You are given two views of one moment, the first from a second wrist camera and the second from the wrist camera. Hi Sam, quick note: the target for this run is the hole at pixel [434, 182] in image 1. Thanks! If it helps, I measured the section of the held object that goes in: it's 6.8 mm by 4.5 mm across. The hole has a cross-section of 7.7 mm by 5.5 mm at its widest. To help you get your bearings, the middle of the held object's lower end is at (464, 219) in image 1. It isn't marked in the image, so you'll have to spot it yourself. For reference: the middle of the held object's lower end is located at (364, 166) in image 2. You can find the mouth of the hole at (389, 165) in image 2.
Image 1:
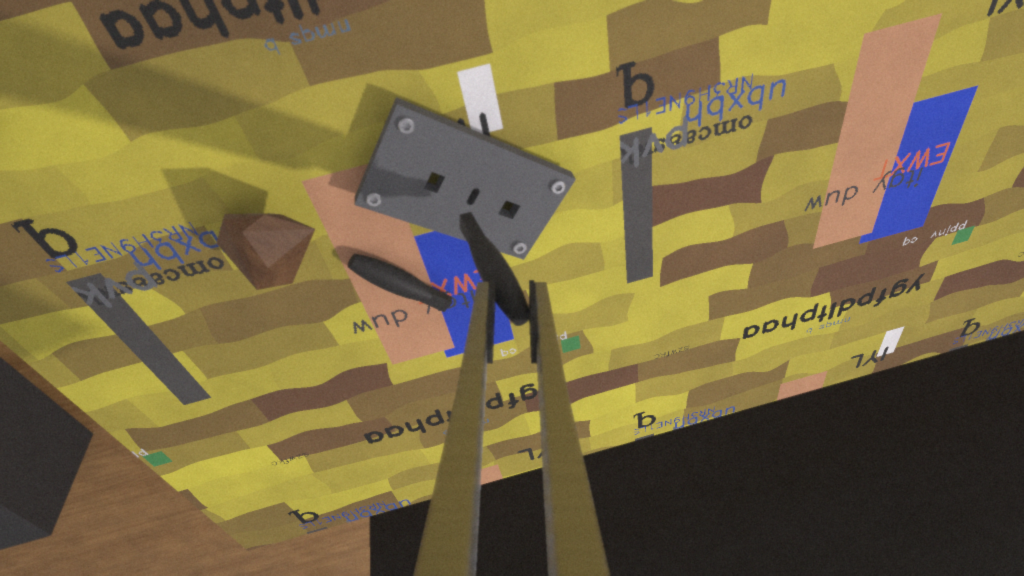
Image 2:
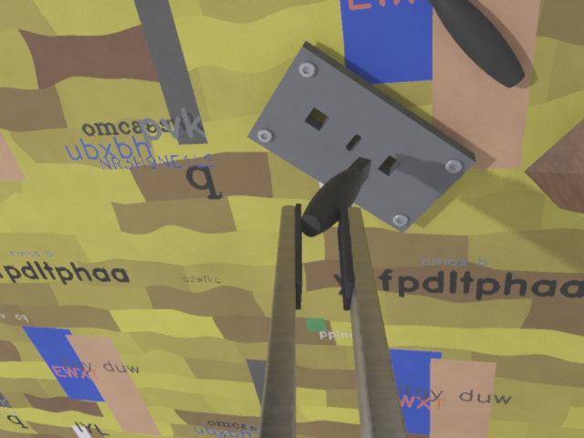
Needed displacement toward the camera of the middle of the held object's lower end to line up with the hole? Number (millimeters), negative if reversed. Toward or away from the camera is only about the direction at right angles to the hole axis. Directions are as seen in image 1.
8.7

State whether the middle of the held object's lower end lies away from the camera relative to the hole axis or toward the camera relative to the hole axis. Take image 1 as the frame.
Away

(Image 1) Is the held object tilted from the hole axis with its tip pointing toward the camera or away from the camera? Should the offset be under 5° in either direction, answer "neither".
Toward

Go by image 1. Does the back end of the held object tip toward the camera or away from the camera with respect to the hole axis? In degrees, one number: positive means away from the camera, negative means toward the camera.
11

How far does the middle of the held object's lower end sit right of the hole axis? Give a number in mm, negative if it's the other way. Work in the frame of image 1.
8.0

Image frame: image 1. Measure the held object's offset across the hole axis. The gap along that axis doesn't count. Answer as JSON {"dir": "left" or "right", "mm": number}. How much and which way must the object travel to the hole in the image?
{"dir": "left", "mm": 8.0}

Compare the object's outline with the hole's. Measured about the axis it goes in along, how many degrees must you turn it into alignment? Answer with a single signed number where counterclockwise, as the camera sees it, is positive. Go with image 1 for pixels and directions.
-28 degrees

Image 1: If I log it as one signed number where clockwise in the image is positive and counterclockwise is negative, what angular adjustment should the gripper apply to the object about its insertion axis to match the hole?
28°

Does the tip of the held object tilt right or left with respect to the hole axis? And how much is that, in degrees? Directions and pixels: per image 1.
Left, 12°

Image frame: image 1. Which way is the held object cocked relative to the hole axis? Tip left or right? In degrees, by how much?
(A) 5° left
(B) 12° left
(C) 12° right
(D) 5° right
B
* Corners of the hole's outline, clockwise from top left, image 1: (431, 171), (445, 176), (437, 193), (423, 188)
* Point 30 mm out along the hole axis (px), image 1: (443, 227)
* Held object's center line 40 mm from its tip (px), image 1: (509, 297)
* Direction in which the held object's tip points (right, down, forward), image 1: [-0.42, -0.71, 0.57]
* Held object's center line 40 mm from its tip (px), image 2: (322, 212)
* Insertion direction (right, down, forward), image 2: [0.20, -0.59, 0.78]
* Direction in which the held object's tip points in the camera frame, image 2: [0.41, -0.41, 0.81]
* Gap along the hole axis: 15.6 mm
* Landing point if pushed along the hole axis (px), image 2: (368, 145)
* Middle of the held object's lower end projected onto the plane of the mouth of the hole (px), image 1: (459, 197)

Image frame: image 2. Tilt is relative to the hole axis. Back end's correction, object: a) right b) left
a
